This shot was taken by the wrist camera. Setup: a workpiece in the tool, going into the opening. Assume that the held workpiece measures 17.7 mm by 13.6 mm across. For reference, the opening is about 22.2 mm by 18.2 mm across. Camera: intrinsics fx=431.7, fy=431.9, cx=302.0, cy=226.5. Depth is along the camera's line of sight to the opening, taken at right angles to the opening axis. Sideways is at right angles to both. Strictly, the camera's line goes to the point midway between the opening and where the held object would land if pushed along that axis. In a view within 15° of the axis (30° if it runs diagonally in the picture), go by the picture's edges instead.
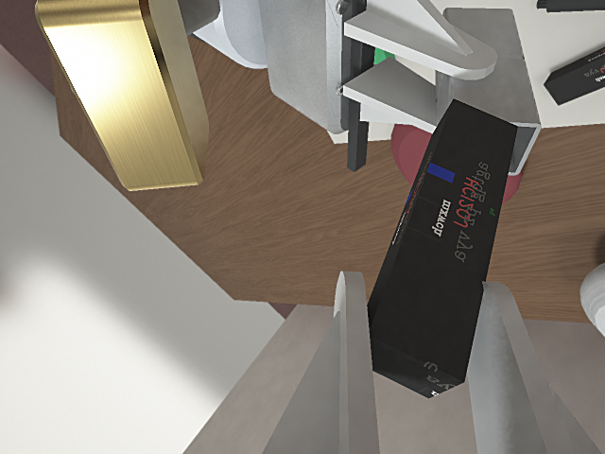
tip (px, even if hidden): (472, 130)
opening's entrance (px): (486, 148)
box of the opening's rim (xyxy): [442, 122, 536, 172]
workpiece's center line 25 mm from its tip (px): (453, 194)
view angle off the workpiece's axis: 38°
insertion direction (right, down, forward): [0.16, -0.79, 0.59]
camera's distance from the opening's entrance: 14.3 cm
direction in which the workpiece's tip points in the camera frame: [0.40, -0.74, 0.54]
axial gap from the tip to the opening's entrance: 7.2 mm
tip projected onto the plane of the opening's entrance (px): (470, 112)
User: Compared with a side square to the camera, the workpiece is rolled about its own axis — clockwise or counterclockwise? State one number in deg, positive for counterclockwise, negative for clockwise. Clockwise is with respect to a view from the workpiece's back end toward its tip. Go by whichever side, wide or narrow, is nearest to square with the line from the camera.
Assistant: -15
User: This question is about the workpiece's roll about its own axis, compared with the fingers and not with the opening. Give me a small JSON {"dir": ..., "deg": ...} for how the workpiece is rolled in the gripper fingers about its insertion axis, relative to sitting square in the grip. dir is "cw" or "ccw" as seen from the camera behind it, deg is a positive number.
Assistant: {"dir": "cw", "deg": 6}
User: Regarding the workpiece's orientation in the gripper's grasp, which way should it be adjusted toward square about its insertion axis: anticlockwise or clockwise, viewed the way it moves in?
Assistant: Anticlockwise
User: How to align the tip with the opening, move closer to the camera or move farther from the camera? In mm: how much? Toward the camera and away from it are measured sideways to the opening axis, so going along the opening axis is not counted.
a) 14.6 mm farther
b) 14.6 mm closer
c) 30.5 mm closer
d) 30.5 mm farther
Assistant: a
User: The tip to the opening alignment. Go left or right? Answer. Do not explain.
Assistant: right
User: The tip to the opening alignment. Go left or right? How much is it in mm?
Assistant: 2.9 mm right
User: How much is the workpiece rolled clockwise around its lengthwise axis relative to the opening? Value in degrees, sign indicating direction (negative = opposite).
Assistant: 14
